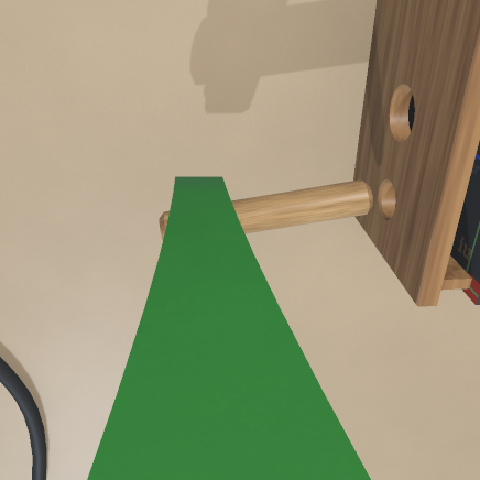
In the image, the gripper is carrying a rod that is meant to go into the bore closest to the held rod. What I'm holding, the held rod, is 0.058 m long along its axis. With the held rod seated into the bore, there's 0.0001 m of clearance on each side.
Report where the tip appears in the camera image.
x=368, y=196

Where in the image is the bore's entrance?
x=386, y=199

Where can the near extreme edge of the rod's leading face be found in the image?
x=372, y=196

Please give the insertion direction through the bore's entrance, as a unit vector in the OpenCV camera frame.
[1.00, -0.05, -0.01]

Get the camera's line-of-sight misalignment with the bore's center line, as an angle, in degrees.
68°

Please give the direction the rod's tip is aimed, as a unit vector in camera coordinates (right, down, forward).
[0.99, -0.16, -0.05]

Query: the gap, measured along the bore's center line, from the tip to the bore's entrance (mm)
4 mm

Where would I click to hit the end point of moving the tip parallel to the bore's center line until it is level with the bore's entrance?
x=382, y=195

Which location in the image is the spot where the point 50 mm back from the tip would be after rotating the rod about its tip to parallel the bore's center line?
x=186, y=204

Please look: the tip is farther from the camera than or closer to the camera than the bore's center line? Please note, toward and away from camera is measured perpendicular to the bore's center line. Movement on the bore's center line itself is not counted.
farther

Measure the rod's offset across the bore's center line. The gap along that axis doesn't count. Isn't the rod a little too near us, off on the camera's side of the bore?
No

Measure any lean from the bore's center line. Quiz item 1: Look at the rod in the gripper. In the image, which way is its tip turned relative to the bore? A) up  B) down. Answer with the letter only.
A

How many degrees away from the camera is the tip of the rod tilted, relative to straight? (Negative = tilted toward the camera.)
-2°

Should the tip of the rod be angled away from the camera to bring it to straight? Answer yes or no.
yes

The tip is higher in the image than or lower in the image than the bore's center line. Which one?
higher

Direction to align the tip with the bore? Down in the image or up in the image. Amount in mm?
down, 1 mm

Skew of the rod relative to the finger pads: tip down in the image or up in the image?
up
